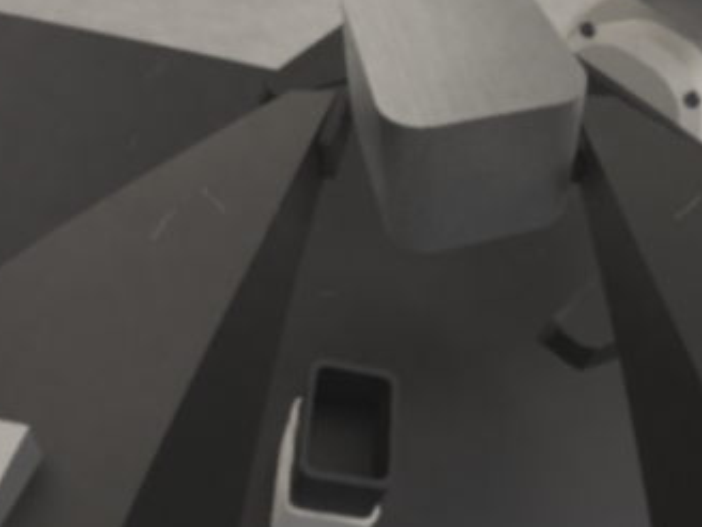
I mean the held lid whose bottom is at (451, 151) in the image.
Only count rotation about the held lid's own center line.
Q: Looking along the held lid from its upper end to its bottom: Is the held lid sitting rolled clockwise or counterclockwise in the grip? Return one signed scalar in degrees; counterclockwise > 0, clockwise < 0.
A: +17

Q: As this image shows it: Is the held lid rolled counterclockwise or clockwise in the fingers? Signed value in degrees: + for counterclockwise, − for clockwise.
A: +17
